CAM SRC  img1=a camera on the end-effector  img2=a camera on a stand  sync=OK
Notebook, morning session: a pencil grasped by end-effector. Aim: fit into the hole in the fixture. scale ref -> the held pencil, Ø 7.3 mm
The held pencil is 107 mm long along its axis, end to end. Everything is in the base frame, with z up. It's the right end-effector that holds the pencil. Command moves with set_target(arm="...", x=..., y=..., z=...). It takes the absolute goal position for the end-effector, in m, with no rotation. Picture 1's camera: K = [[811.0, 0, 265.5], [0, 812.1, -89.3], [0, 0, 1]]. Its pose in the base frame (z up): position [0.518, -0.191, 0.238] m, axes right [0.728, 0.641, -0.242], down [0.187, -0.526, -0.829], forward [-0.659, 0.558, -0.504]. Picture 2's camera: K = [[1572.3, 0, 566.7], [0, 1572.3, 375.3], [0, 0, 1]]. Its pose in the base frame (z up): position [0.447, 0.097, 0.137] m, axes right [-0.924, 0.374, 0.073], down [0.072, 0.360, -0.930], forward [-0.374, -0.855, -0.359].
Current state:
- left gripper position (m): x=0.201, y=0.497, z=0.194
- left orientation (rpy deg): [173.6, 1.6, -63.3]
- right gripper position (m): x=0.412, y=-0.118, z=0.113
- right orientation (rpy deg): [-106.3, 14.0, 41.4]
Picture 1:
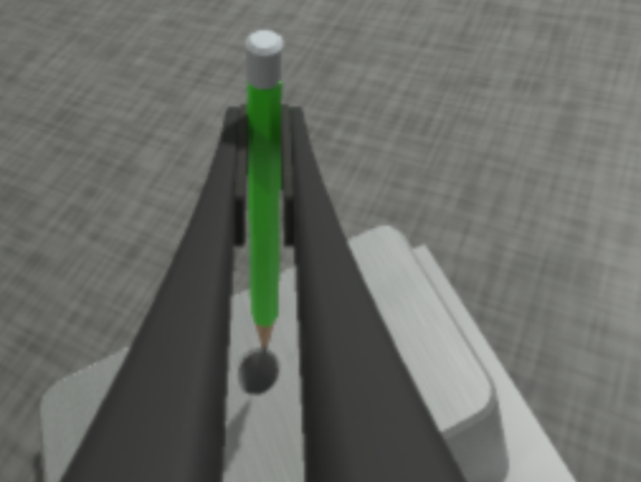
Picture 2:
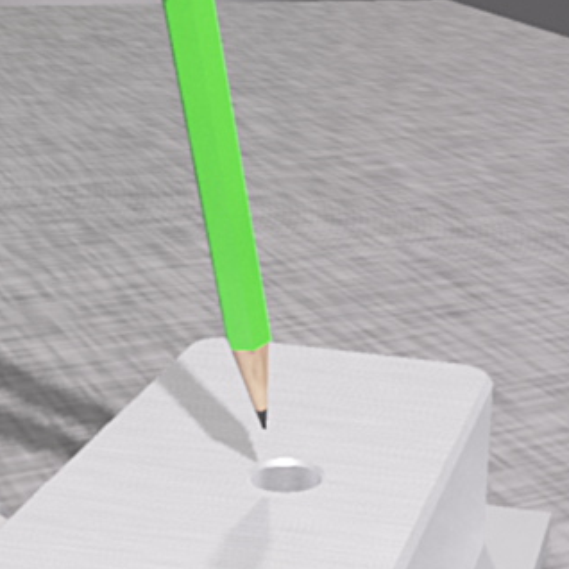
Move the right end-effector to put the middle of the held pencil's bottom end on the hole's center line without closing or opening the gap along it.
set_target(arm="right", x=0.408, y=-0.120, z=0.113)
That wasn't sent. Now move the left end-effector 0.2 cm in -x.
set_target(arm="left", x=0.199, y=0.497, z=0.194)
